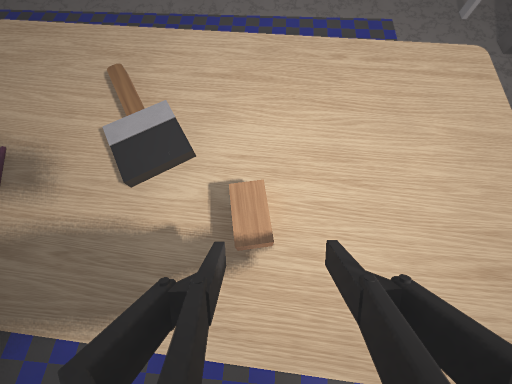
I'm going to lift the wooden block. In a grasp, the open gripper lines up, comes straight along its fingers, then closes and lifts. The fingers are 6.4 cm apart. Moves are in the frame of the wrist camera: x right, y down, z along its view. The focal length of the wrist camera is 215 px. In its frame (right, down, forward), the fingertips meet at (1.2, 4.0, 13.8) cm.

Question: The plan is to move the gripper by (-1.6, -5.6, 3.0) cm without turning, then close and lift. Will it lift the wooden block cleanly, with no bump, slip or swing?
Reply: No.

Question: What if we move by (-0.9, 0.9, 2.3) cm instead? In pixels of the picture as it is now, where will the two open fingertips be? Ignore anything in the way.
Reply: (217, 257) and (303, 256)

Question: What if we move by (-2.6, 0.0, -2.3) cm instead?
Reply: (172, 266) and (291, 265)

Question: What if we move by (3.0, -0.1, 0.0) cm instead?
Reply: (272, 252) and (373, 251)
